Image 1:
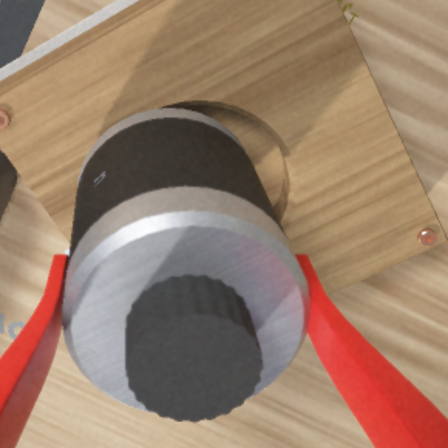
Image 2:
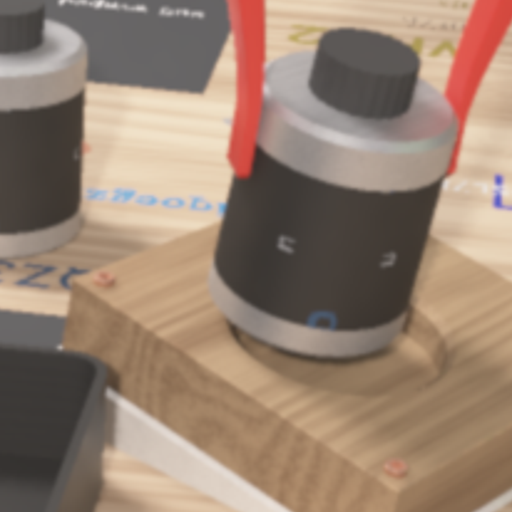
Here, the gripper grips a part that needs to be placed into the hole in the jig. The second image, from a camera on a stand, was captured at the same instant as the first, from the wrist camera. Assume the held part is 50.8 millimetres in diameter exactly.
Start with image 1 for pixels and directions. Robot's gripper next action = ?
Tilt the part's tail end 2.1° left, pivoting on its leading end. Move the part 9 mm right and 6 mm away from the camera. Then slide it straight in.
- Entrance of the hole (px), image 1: (196, 195)
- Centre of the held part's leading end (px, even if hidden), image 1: (166, 188)
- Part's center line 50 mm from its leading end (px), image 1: (182, 293)
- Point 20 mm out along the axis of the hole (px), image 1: (202, 230)
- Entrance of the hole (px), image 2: (341, 328)
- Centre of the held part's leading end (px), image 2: (304, 305)
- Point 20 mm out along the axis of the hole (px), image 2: (356, 262)
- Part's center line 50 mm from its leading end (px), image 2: (348, 134)
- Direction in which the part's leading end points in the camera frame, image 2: [-0.24, 0.87, 0.43]
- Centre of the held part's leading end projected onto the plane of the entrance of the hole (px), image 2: (301, 319)
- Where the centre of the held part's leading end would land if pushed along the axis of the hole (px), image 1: (165, 181)
